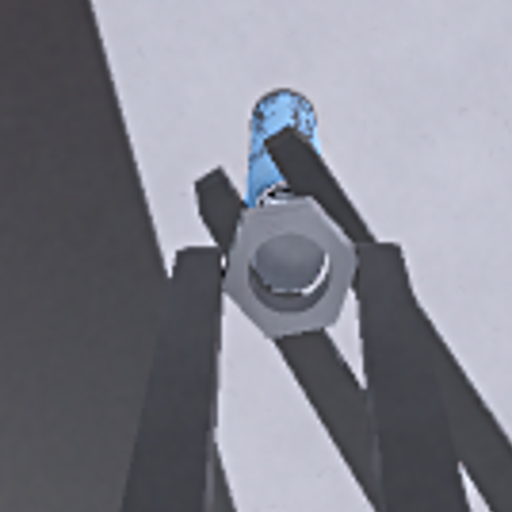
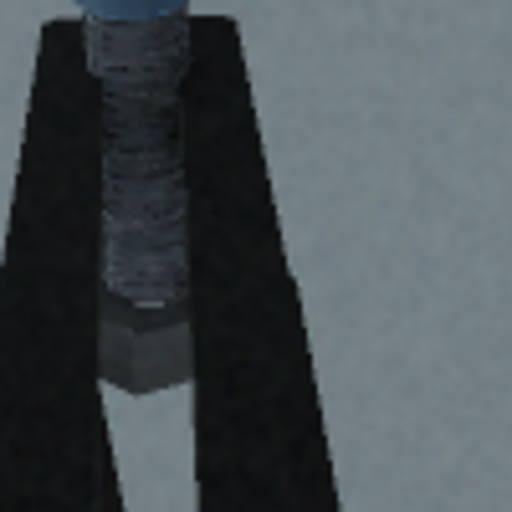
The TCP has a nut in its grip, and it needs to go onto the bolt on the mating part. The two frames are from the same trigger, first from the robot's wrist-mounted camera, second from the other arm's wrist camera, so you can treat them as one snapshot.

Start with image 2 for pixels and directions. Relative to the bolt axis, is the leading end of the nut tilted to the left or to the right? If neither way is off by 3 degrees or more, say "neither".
neither
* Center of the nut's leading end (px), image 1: (288, 259)
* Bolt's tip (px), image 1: (288, 259)
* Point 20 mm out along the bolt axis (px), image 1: (290, 322)
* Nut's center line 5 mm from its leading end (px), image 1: (289, 273)
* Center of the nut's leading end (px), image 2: (148, 273)
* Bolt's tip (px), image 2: (148, 271)
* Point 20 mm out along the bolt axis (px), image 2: (159, 503)
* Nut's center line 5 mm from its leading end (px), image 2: (151, 336)
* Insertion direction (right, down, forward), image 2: [-0.06, -0.89, -0.45]
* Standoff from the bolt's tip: 0 mm
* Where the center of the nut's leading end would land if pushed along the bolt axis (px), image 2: (147, 271)
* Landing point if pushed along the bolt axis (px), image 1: (288, 258)
